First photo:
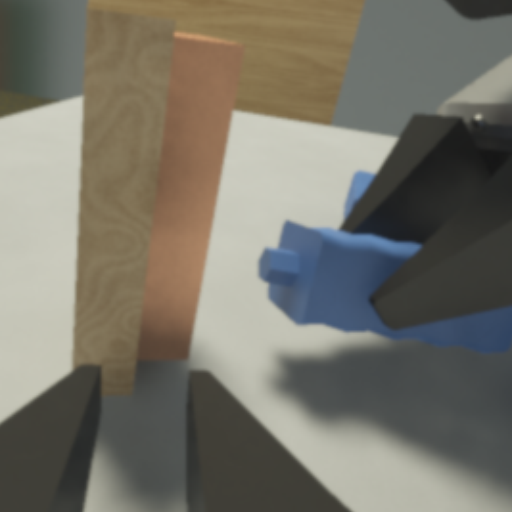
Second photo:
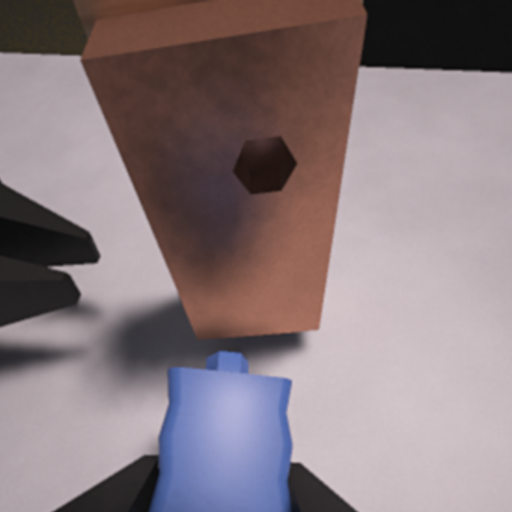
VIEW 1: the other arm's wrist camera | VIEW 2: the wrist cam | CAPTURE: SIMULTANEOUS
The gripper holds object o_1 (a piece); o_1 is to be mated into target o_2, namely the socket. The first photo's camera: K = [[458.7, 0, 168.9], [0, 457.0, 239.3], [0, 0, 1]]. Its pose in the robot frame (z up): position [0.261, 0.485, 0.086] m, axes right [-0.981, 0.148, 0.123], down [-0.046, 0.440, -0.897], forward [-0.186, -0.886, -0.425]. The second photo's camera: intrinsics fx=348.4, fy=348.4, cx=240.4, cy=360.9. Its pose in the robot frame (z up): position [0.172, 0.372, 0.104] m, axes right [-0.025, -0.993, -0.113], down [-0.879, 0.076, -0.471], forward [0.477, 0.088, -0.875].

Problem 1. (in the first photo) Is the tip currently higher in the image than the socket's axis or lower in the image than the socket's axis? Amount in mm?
36.2 mm lower
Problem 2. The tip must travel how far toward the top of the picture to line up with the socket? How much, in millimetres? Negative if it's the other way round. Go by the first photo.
+36.2
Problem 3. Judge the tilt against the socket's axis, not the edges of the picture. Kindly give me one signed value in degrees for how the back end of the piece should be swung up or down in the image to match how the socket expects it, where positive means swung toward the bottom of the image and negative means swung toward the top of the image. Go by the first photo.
-6.8°
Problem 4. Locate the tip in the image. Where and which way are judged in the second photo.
x=227, y=359
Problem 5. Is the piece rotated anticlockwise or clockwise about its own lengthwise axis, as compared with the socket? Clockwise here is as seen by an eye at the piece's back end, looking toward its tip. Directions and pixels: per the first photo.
Clockwise
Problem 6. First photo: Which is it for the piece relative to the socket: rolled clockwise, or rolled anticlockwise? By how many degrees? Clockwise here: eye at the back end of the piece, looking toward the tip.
15.5° clockwise
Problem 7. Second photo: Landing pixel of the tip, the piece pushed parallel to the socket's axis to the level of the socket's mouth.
x=227, y=293
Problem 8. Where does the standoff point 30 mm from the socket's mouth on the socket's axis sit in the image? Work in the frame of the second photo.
x=276, y=298
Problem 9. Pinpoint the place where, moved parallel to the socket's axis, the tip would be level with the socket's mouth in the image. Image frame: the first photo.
x=191, y=261
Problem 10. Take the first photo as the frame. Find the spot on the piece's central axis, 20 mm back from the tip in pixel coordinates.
x=332, y=275
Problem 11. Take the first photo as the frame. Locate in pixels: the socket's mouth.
x=201, y=120
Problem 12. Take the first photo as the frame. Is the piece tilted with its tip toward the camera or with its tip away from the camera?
It's tilted 2.6° with its tip away from the camera.
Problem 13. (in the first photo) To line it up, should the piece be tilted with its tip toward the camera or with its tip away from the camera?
Tilt it 2.6° with its tip toward the camera.
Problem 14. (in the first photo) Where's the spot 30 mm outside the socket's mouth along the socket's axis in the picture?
x=311, y=130
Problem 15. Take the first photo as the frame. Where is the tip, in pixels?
x=264, y=264
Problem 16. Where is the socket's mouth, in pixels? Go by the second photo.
x=264, y=167
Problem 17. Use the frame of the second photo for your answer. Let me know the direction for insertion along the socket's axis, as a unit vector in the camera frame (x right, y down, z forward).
[-0.02, -0.88, 0.48]
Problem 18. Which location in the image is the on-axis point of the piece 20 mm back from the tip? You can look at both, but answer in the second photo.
x=222, y=442
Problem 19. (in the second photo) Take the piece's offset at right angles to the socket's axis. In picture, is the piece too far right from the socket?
No
